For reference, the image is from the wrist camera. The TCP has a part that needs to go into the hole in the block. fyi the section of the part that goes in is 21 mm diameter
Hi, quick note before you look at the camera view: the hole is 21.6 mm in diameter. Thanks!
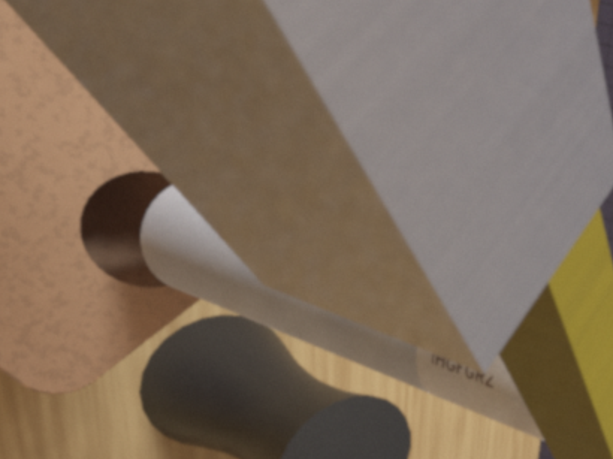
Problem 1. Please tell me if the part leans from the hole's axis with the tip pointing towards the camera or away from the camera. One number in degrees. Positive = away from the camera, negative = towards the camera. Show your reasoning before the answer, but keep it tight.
If it were straight, the part would be seen about 30° from end-on
It's seen about 42° from end-on
Its tail end leans 42 - 30 = 12° away from the camera, so its tip points towards the camera
Answer: -12
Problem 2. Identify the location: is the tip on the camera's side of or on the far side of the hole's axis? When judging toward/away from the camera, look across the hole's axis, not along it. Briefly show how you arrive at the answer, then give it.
Tip at [194, 234], hole at [151, 230]
Gap along the axis ≈ 5.1 mm
Pushed straight in, it lands at [178, 226]
Its miss has a component of 20.6 px away from the camera
Scale that way ≈ 6.02 px/mm
Offset = 20.6 / 6.02 = 3.4 mm
Answer: Far side
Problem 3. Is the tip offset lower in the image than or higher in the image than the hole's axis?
Higher
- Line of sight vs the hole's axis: 28 degrees
